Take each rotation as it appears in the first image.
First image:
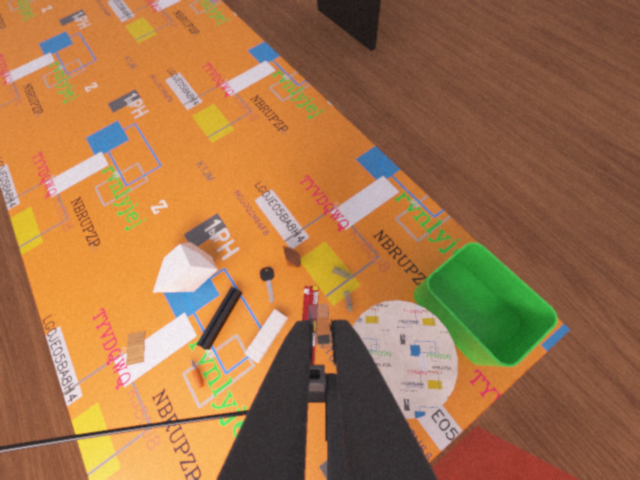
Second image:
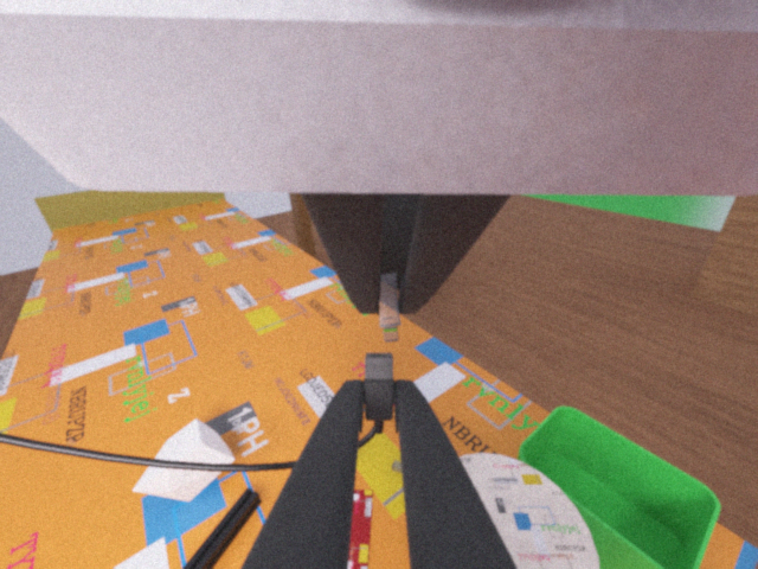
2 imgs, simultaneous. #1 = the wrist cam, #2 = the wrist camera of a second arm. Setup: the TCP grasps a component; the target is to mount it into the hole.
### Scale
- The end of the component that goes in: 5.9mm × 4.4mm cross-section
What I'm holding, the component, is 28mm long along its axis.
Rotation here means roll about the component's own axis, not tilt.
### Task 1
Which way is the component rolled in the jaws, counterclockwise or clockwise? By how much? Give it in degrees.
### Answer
counterclockwise, 2°
